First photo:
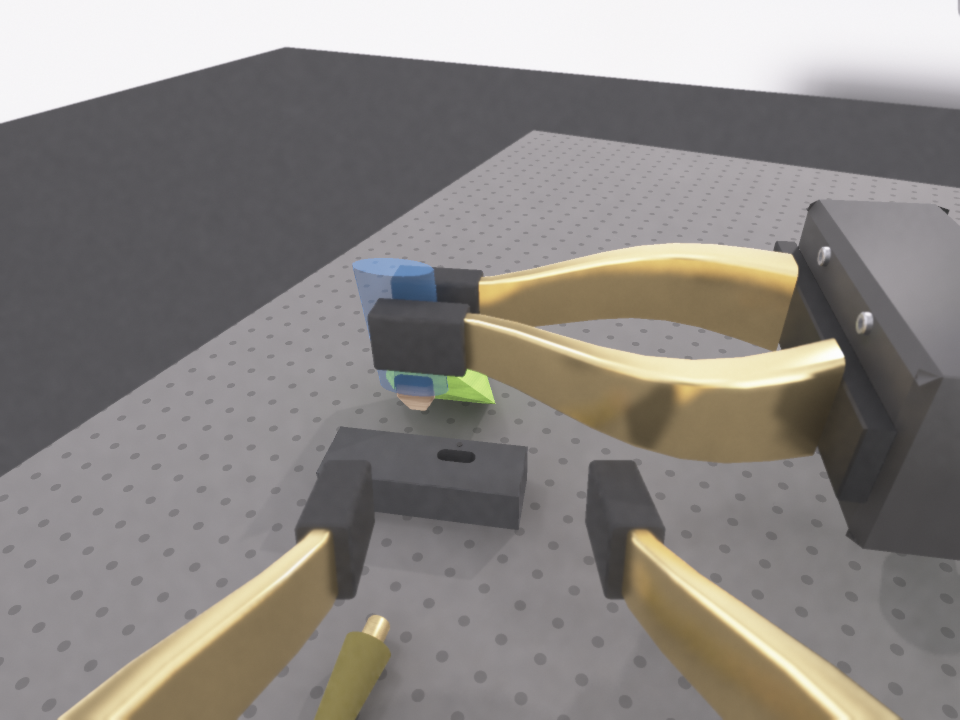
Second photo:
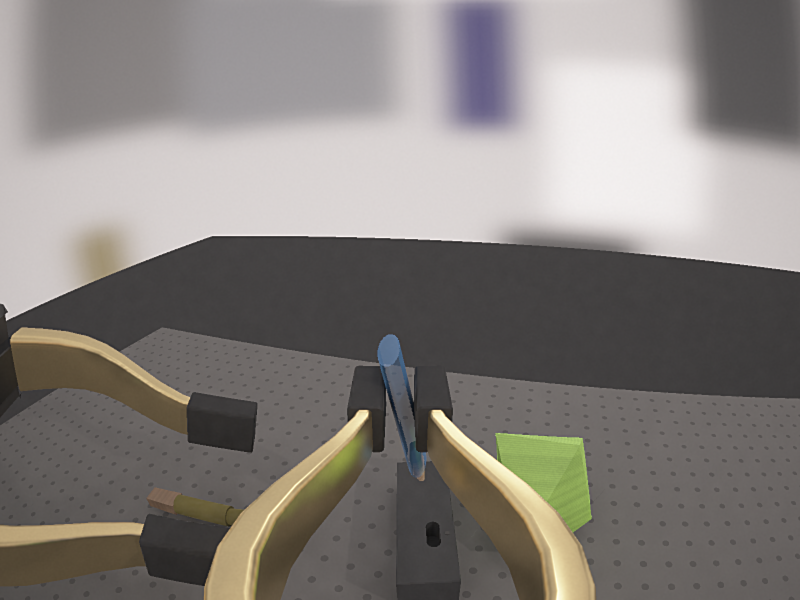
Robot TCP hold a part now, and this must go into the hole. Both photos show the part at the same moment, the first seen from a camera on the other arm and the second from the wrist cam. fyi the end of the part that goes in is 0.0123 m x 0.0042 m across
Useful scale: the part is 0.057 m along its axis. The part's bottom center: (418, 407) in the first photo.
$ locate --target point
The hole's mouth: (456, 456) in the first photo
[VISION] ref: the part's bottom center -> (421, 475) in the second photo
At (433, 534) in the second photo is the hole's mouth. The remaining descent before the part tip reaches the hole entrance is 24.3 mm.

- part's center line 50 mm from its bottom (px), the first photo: (396, 287)
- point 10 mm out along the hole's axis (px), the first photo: (454, 434)
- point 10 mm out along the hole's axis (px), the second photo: (433, 518)
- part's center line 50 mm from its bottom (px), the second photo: (393, 367)
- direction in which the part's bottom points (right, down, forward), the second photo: [0.21, 0.91, 0.35]
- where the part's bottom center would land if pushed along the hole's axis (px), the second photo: (421, 515)
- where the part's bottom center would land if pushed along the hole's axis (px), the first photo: (424, 461)

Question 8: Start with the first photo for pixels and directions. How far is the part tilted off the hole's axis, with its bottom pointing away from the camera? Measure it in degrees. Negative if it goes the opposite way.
10

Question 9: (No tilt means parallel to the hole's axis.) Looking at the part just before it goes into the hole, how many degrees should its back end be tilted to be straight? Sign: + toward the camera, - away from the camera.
-10°

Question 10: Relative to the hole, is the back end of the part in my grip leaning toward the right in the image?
No

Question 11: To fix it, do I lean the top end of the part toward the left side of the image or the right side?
Right side

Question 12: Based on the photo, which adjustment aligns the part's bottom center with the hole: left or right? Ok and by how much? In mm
right, 11.3 mm

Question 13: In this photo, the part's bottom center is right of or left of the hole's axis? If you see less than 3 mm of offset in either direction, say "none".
left

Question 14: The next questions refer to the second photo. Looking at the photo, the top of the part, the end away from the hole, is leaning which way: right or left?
left

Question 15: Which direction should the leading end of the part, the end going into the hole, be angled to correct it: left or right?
left
